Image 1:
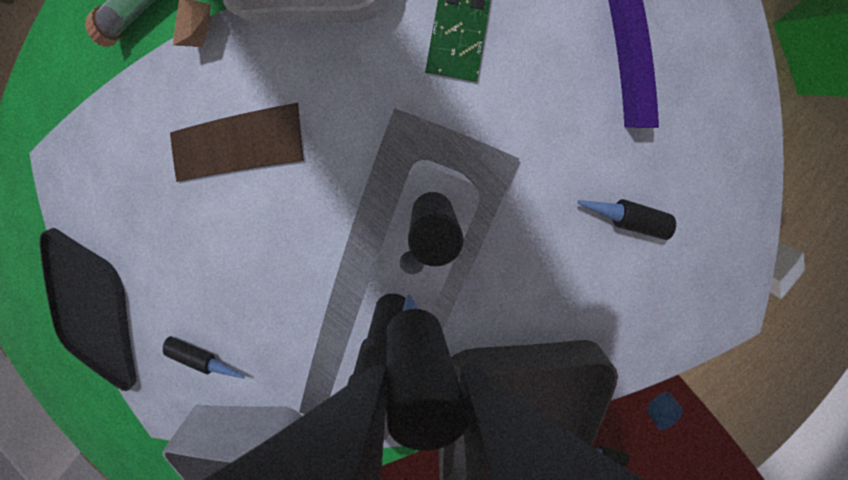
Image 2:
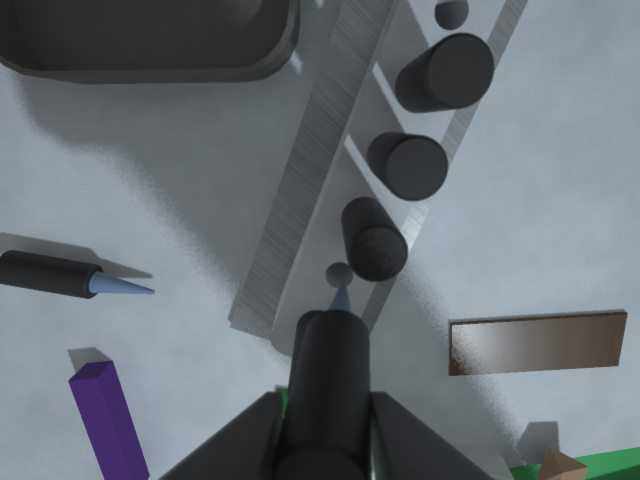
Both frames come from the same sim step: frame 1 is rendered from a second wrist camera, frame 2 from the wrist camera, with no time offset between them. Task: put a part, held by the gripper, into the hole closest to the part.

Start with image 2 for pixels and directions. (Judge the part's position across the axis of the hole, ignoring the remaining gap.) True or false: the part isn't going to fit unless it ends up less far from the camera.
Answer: False
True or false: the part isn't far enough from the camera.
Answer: True
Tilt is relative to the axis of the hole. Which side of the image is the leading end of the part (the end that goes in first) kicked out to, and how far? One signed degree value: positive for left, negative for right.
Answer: -5.9°
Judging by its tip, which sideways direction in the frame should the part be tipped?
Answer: Left
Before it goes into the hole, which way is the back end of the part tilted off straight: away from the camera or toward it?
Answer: The back end is tilted 3.6° away from the camera.
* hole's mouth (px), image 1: (411, 262)
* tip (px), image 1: (409, 297)
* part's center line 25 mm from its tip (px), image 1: (413, 325)
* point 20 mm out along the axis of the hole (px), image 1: (410, 280)
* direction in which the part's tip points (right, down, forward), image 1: [-0.10, -0.23, 0.97]
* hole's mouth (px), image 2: (339, 275)
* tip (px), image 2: (343, 285)
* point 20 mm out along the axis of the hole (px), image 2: (341, 295)
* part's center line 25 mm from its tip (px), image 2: (338, 324)
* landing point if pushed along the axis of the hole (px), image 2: (340, 262)
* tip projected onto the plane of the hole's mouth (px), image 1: (411, 274)
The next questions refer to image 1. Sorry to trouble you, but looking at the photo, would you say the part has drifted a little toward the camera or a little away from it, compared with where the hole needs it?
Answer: away
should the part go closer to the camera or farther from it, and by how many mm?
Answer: closer to the camera, 5.9 mm
